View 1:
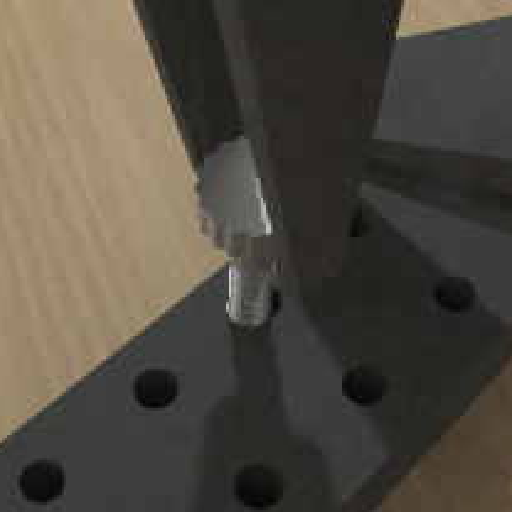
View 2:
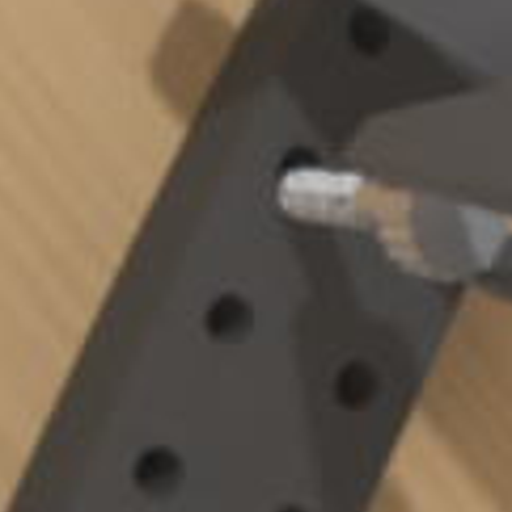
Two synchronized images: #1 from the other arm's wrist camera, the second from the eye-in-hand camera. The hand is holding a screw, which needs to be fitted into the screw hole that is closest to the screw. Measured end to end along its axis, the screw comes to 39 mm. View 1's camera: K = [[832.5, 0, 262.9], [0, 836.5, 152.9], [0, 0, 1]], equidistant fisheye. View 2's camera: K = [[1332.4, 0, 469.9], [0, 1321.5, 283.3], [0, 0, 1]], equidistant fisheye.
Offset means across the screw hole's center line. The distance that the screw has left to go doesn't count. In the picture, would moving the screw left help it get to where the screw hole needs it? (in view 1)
No
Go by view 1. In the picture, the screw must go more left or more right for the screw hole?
More right
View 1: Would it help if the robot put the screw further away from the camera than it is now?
Yes
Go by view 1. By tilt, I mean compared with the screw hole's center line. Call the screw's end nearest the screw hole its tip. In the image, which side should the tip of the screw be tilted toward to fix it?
Right
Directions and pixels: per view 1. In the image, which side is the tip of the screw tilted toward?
Left
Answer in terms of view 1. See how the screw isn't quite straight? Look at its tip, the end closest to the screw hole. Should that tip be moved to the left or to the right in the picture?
Right
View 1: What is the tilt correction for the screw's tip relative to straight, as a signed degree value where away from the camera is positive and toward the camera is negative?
-4.3°
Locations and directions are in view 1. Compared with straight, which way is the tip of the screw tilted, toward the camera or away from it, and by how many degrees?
Away from the camera, 4.3°
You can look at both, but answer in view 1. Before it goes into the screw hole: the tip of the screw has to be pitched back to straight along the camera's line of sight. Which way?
Toward the lens
